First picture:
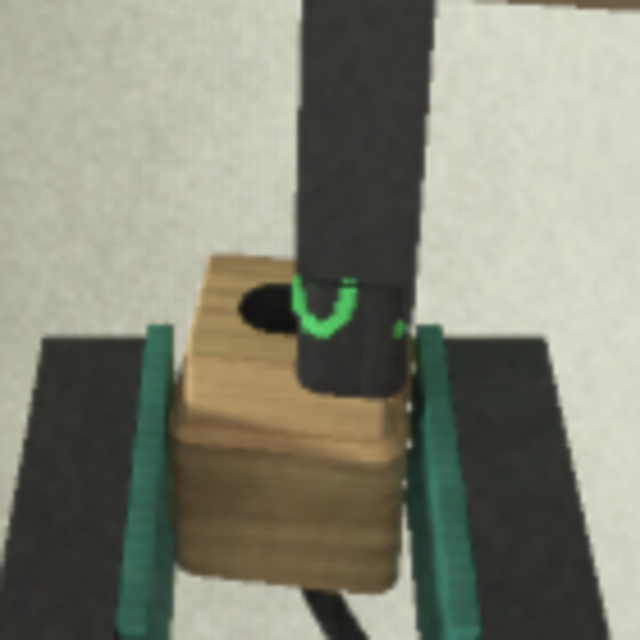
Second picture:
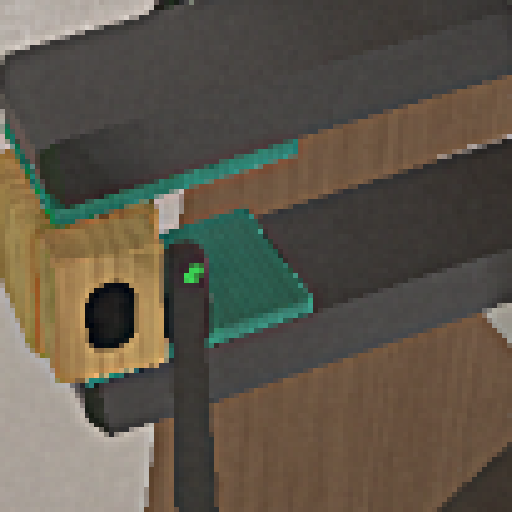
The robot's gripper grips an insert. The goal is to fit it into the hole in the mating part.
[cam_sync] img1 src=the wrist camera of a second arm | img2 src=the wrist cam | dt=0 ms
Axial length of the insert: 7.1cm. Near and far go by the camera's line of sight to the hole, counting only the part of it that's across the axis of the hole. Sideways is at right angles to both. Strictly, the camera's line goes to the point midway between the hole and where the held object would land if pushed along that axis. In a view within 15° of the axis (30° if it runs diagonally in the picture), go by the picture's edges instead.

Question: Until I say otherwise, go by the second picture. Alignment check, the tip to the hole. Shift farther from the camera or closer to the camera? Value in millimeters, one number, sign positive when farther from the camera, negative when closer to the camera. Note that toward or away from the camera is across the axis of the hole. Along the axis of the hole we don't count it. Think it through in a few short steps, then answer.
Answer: The second picture: tip at [184, 269], hole at [111, 317]
The first picture: tip at [350, 382], hole at [295, 309]
Let g be the gap along the axis, d the offset away from the second picture's camera, and s the offset to the right in the second picture
s ≈ 9.6 mm
In the second picture it looks -1.0 mm out along the axis: 0.63 g + 0.77 d - 0.03 s = -1.0
In the first picture it looks -5.3 mm out along the axis: 0.74 g - 0.19 d - 0.65 s = -5.3
Solving: g = 0.9 mm, d = -1.6 mm
Answer: 1.6
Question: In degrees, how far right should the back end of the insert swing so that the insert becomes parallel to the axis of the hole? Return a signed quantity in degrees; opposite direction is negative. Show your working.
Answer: Tip at [184, 269]
30 mm back along its center line: [192, 452]
If it were straight, that would be at [284, 441]
The difference has a component of 86.4 px left
At about 10.55 px/mm, that's 86.4 / 10.55 = 8.2 mm
Its back end leans asin(8.2 / 30) = 16° that way, so its tip points right
Answer: 16
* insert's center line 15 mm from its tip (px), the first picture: [359, 195]
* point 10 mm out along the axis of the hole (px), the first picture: [296, 212]
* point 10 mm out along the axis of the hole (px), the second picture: [137, 370]
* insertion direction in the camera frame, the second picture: [-0.31, -0.46, 0.83]
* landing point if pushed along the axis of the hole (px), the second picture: [182, 265]
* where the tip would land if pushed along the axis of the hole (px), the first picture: [350, 390]
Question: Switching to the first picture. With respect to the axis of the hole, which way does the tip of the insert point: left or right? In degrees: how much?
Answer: 1° left
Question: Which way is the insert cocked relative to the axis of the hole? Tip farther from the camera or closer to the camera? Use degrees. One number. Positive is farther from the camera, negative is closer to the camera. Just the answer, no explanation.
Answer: -17
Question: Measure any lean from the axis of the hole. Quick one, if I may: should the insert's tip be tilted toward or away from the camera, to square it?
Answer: Away
